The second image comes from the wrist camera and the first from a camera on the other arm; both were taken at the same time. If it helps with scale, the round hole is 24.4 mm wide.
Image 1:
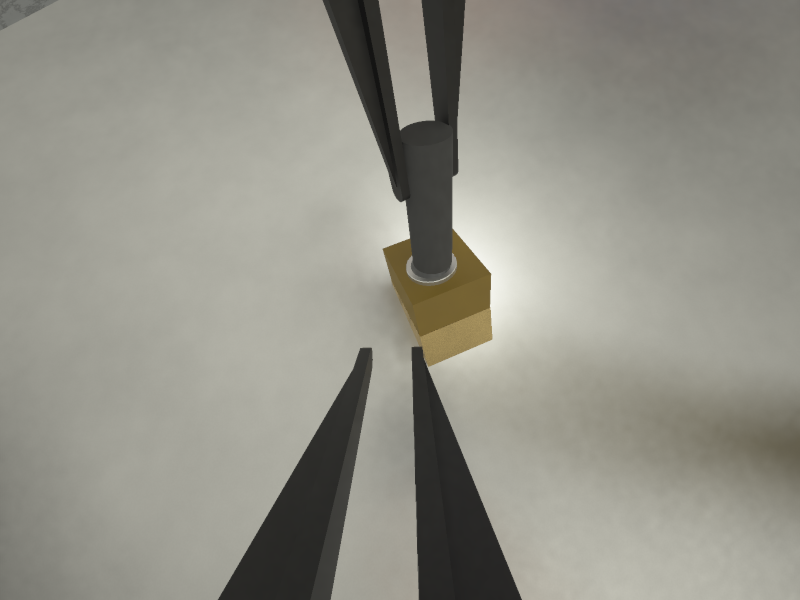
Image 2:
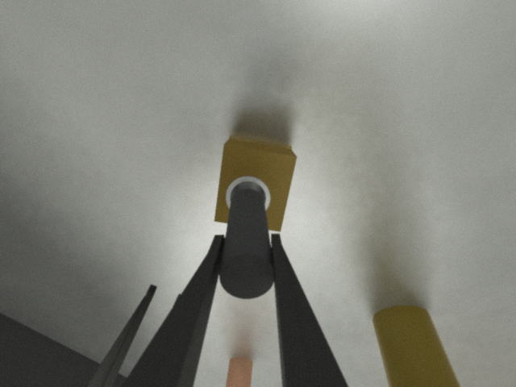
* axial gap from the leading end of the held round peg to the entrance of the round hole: 4.8 mm
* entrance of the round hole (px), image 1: (431, 263)
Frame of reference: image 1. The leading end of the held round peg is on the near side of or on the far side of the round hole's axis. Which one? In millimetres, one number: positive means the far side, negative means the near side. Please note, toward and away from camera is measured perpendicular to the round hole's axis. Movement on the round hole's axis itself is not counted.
-2.3
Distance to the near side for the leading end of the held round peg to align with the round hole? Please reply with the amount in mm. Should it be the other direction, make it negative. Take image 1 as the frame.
-2.3
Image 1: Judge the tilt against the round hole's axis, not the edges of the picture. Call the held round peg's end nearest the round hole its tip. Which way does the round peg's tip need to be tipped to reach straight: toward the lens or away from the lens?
Toward the lens, by 2°.
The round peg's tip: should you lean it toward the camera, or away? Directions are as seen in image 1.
toward
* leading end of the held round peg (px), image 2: (247, 204)
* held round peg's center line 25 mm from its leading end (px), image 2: (247, 222)
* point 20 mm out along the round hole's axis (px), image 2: (246, 209)
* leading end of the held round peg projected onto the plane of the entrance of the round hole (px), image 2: (247, 202)
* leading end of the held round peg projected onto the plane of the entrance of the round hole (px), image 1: (433, 265)
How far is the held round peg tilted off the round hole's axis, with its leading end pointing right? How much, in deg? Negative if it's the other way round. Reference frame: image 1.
-4
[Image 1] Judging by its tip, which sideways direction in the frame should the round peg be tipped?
Right
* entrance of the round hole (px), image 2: (247, 198)
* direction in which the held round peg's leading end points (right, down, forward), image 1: [0.11, 0.64, 0.76]
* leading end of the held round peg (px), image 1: (432, 259)
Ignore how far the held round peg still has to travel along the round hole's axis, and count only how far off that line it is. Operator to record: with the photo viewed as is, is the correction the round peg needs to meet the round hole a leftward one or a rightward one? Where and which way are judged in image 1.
Leftward
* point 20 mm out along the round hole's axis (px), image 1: (426, 237)
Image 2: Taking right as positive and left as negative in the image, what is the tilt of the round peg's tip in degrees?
-3°
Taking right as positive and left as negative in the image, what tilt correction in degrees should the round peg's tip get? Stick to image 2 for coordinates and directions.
3°
